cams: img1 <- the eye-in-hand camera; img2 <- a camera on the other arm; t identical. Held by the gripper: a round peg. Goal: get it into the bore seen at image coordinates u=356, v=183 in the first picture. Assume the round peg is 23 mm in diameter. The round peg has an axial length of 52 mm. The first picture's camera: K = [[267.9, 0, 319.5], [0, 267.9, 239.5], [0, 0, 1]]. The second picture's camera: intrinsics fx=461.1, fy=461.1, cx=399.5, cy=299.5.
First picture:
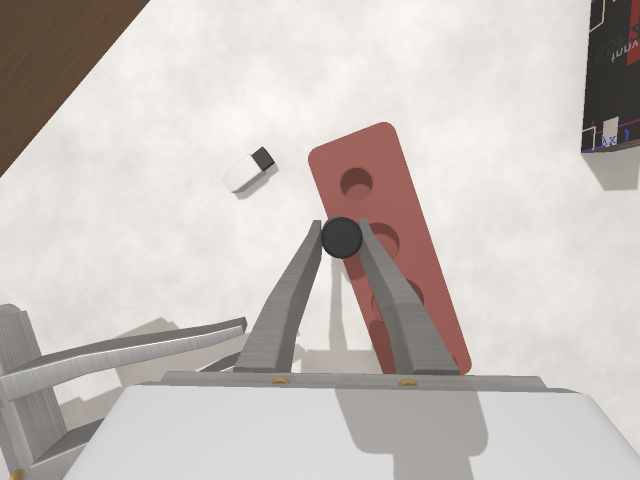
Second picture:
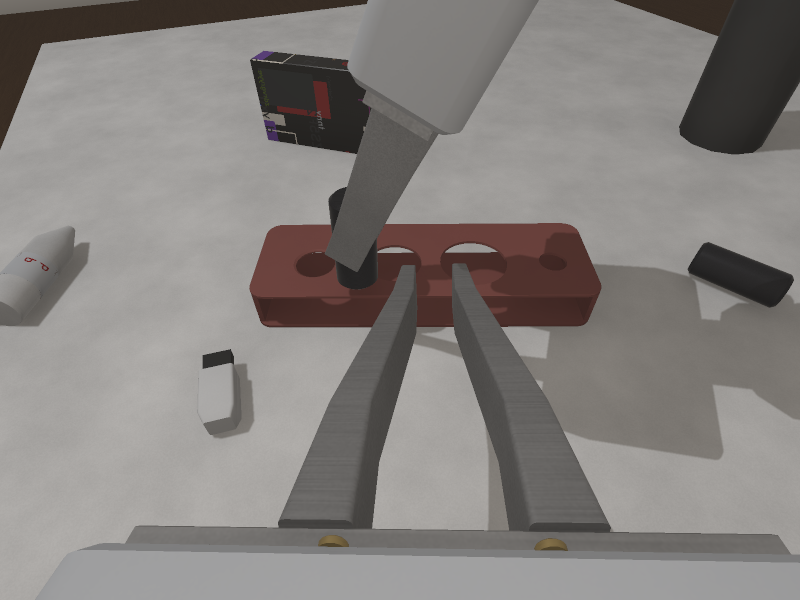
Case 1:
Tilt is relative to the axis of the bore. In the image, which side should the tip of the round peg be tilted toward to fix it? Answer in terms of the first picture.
Right
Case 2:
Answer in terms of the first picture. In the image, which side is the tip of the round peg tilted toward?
Left
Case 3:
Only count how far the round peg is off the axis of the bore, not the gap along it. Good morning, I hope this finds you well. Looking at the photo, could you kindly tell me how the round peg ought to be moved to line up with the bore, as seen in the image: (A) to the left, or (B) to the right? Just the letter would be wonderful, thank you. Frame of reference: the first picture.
B
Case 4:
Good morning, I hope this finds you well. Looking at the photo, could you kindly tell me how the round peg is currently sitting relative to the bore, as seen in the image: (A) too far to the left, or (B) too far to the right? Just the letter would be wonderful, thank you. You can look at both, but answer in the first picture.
A
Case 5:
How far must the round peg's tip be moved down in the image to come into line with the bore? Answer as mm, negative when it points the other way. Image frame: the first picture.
-36
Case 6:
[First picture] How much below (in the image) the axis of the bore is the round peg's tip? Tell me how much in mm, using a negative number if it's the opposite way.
36
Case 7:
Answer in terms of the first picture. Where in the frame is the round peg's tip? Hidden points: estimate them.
(337, 231)
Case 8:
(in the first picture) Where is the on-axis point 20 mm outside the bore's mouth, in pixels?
(358, 180)
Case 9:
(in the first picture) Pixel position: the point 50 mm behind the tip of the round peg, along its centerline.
(341, 238)
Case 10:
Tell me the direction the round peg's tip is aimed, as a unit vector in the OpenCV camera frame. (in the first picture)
[0.02, -0.10, 0.99]
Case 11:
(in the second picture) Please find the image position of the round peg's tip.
(357, 278)
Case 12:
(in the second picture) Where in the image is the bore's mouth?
(315, 262)
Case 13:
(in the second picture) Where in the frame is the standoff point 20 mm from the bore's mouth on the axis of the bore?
(310, 236)
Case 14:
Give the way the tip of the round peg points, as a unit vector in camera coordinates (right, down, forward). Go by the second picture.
[0.00, 0.73, 0.68]
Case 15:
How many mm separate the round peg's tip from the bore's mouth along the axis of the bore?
10 mm
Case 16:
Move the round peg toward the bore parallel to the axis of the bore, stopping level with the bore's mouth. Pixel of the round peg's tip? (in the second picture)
(359, 291)
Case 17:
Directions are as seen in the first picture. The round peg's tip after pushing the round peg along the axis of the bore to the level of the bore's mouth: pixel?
(337, 230)
